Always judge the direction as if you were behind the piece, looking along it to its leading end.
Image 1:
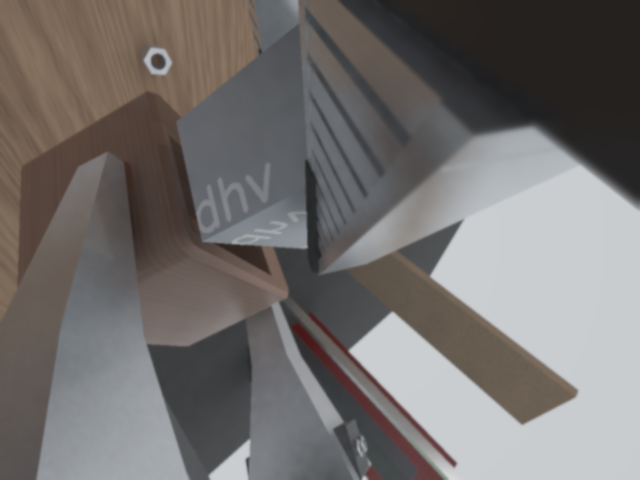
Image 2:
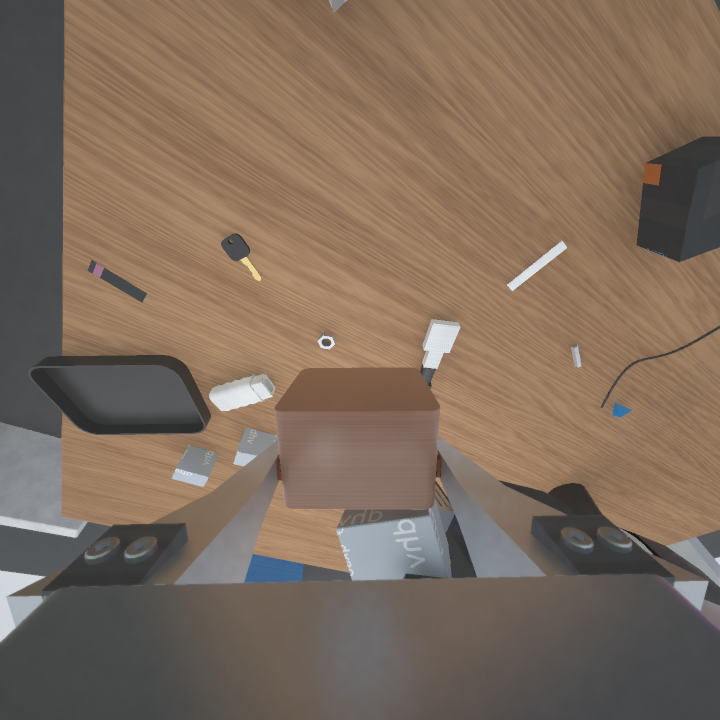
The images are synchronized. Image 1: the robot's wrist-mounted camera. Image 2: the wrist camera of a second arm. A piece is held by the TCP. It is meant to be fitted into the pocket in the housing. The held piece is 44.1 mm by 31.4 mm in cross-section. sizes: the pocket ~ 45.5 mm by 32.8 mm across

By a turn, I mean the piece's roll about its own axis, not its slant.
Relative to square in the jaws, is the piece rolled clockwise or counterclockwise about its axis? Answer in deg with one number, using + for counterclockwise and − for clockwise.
+22
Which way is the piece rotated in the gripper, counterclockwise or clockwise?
counterclockwise
